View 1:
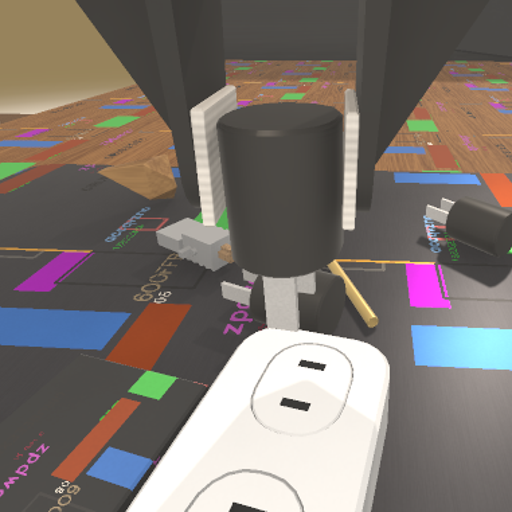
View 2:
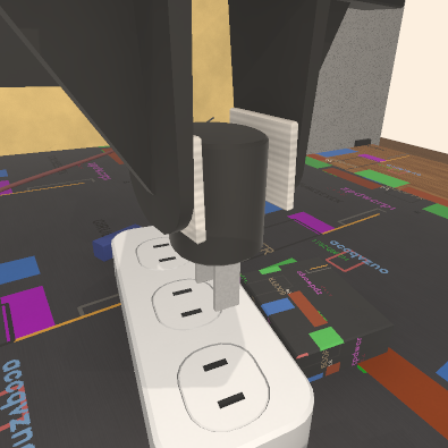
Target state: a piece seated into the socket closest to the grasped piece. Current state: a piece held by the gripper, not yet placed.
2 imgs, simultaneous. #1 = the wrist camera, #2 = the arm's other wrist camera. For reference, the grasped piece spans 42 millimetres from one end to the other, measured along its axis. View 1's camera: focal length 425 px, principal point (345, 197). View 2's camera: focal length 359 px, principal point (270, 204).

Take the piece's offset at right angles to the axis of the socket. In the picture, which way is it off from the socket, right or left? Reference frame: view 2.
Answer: left
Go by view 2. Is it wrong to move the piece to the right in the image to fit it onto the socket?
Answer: No
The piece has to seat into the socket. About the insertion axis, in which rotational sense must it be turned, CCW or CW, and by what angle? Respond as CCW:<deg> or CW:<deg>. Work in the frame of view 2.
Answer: CW:3
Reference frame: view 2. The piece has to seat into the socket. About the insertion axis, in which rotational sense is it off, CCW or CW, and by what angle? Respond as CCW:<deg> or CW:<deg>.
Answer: CCW:3
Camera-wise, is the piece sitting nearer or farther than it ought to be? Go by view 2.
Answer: farther
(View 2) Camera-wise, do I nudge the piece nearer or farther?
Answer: nearer
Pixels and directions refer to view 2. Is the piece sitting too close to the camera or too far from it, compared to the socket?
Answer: Too far
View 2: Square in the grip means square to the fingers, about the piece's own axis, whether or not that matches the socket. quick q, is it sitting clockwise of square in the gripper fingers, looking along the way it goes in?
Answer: yes
